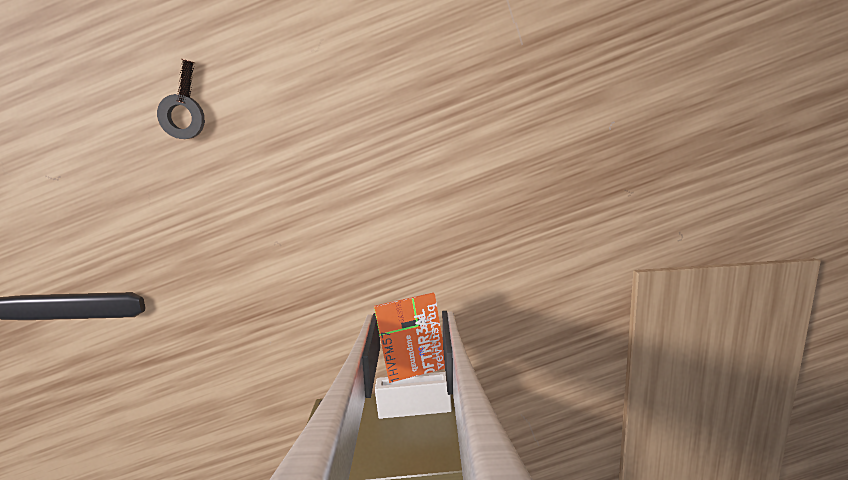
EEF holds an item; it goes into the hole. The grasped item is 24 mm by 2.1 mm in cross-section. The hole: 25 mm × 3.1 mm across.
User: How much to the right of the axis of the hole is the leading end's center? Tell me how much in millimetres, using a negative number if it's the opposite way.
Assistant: 3
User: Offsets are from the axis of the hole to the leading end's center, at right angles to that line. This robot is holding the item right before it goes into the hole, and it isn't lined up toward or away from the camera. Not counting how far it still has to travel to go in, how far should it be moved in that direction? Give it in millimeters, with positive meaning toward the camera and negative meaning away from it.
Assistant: -5 mm
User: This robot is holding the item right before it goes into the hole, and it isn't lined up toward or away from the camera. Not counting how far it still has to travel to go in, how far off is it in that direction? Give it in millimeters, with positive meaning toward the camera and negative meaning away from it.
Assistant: +5 mm
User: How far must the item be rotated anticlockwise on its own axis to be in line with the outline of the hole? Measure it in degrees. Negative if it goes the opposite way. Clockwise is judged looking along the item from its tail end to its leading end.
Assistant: -10.9
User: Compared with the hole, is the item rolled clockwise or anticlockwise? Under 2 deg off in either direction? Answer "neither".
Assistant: Anticlockwise
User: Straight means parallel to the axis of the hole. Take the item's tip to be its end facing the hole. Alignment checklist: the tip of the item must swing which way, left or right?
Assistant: left
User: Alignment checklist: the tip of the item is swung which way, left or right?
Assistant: right
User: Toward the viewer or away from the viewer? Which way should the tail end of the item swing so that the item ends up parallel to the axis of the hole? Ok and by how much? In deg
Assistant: Toward, 4.5 deg
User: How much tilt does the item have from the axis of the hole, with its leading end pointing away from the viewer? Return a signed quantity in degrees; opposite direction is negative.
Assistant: -4.5
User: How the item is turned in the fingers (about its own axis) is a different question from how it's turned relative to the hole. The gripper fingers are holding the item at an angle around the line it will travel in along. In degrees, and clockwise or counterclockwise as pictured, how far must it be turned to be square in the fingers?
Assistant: 10.9 degrees, clockwise
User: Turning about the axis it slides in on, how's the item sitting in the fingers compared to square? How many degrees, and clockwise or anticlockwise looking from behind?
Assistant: 10.9 degrees anticlockwise
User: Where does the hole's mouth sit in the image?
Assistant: (412, 380)
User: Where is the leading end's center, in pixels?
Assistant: (418, 374)
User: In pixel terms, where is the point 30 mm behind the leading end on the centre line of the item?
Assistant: (405, 304)
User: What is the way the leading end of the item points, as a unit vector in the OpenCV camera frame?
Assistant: [0.16, 0.97, 0.19]
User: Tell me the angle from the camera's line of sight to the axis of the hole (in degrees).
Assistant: 57.4 deg
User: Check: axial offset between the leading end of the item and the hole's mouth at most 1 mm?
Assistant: No
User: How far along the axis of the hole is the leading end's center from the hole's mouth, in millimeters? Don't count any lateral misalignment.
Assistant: 5 mm
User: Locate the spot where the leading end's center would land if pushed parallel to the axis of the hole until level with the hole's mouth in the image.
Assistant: (419, 386)
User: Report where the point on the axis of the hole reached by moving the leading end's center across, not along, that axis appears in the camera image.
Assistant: (411, 368)
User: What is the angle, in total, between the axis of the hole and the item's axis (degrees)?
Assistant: 6.1 deg
